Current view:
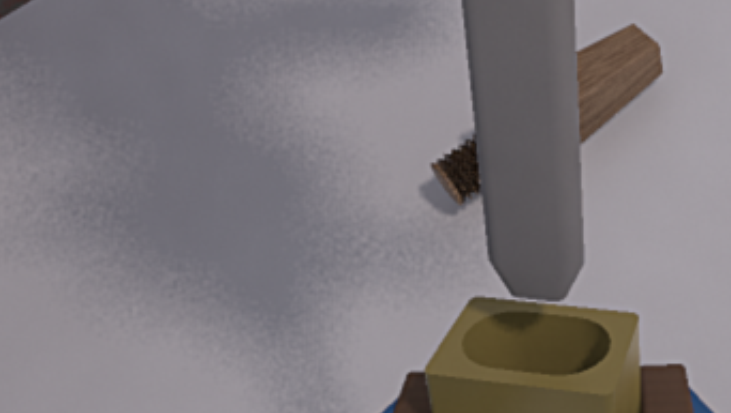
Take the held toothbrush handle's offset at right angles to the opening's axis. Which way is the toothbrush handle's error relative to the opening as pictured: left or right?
Right
